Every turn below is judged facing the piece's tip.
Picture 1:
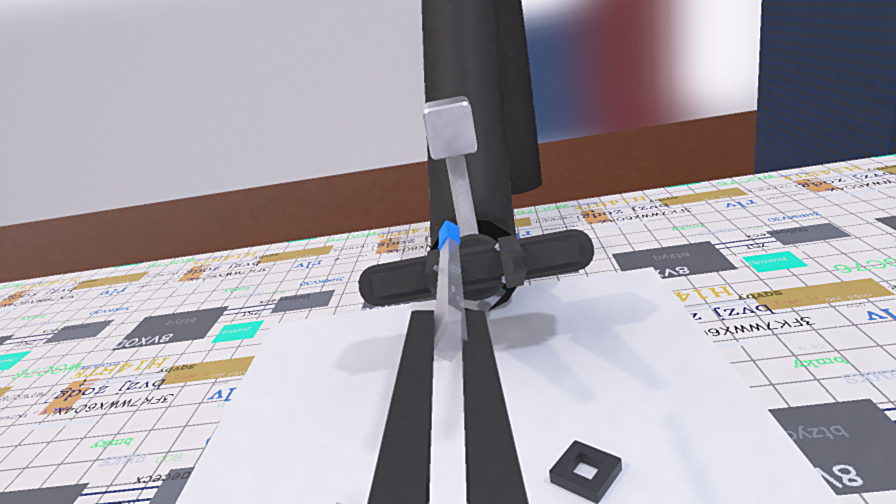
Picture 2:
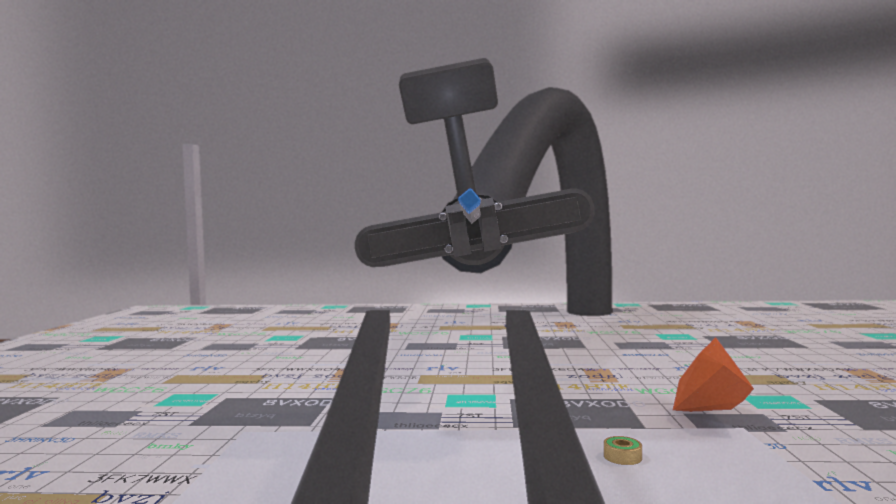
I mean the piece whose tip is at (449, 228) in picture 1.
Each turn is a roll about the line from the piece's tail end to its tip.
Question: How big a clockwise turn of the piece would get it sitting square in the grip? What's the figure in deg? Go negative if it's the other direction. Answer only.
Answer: 30
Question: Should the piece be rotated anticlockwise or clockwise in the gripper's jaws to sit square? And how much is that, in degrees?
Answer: clockwise, 30°
